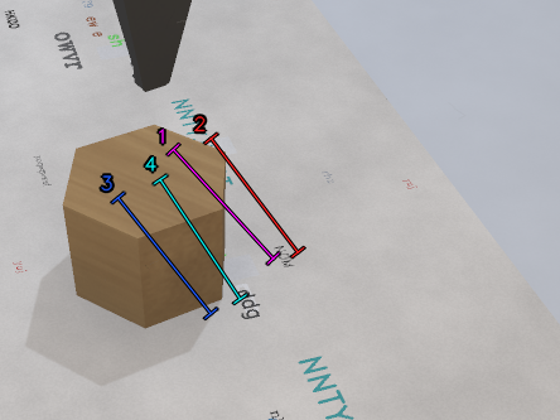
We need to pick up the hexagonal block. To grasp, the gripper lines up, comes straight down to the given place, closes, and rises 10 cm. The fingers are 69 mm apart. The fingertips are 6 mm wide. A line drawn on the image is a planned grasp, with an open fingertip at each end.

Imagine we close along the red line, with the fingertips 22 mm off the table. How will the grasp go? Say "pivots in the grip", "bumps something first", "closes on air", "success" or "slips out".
closes on air
